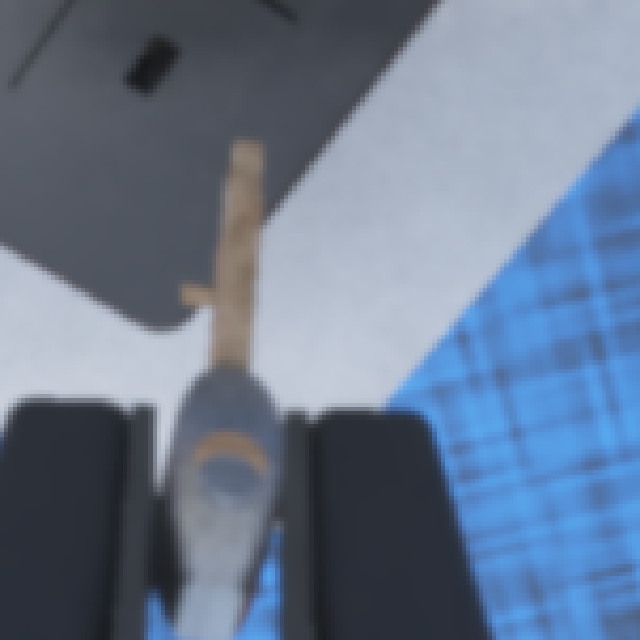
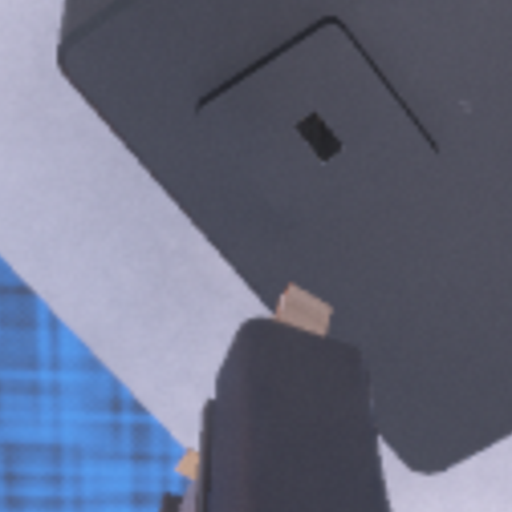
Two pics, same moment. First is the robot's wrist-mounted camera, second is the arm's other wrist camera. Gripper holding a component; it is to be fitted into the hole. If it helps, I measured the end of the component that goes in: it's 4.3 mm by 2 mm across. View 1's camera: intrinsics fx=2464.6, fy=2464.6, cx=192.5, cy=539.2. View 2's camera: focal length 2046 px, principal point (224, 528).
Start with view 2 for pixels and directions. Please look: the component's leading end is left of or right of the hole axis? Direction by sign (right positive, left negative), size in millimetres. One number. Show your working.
Tip at (305, 302), hole at (319, 137)
Gap along the axis ≈ 18.2 mm
Pushed straight in, it lands at (300, 197)
Its miss has a component of 22.7 px left
Scale that way ≈ 10.46 px/mm
Offset = 22.7 / 10.46 = 2.2 mm
Final answer: -2.2

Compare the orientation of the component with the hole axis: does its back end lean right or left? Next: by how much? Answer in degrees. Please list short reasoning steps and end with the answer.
Tip at (305, 302)
10 mm back along its center line: (293, 354)
If it were straight, that would be at (308, 367)
The difference has a component of 14.7 px left
At about 11.63 px/mm, that's 14.7 / 11.63 = 1.3 mm
Its back end leans asin(1.3 / 10) = 7° that way, so its tip points right
Final answer: 7° left

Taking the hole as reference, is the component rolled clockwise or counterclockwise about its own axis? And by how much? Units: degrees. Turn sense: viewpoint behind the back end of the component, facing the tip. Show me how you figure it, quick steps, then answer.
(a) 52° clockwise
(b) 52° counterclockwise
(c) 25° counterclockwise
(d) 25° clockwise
Across its tip, its midline runs from (284, 291) to (326, 314)
Matched to the hole, that would run from (291, 284) to (319, 321)
So it's rolled about 25° counterclockwise
Final answer: c

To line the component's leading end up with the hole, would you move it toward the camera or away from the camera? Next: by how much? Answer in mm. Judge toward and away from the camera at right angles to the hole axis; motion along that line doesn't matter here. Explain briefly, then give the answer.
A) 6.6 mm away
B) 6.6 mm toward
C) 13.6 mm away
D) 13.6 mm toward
View 2: tip at (305, 302), hole at (319, 137)
View 1: tip at (244, 163), hole at (152, 66)
Let g be the gap along the axis, d the offset away from view 2's camera, and s the offset to the right in view 2
s ≈ -2.2 mm
In view 2 it looks 14.6 mm out along the axis: 0.49 g + 0.87 d + 0.01 s = 14.6
In view 1 it looks 6.8 mm out along the axis: 0.41 g - 0.38 d - 0.83 s = 6.8
Solving: g = 18.2 mm, d = 6.6 mm
Final answer: B

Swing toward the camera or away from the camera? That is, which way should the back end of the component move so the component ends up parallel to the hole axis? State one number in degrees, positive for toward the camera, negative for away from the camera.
-8
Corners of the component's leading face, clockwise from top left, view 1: (236, 137), (263, 142), (252, 189), (226, 185)
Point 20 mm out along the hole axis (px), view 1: (150, 183)
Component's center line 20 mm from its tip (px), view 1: (230, 342)
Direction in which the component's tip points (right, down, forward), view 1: [0.06, -0.71, 0.71]
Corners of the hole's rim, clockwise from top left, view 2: (293, 126), (315, 111), (345, 148), (322, 162)
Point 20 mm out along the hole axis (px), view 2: (327, 251)
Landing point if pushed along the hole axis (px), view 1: (239, 58)

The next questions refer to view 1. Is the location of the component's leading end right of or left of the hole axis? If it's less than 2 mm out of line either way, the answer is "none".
Right

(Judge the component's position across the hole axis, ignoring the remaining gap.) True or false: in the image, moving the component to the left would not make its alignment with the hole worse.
True

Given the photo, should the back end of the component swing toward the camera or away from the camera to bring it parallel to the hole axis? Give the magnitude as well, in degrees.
10° toward

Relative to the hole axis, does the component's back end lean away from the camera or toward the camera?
Away
